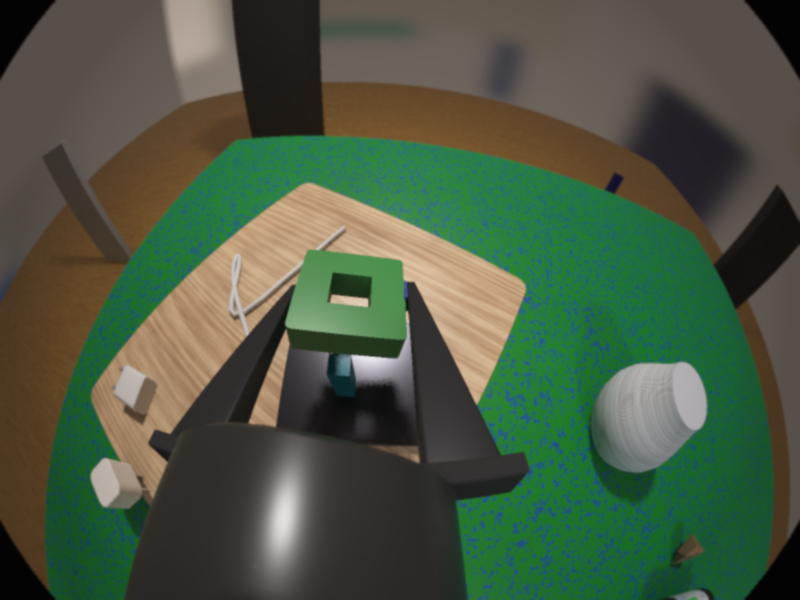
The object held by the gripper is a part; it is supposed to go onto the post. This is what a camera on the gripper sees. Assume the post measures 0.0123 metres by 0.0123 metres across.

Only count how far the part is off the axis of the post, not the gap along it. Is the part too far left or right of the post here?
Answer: right

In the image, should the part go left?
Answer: Yes

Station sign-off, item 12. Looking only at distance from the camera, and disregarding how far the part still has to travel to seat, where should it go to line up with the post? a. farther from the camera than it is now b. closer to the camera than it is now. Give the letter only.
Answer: b

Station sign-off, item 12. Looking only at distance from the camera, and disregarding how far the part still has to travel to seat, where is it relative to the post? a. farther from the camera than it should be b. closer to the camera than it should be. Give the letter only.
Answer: a

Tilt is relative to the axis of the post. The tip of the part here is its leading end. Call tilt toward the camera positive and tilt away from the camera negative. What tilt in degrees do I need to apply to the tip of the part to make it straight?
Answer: -6°

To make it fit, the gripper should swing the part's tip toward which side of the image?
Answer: Right
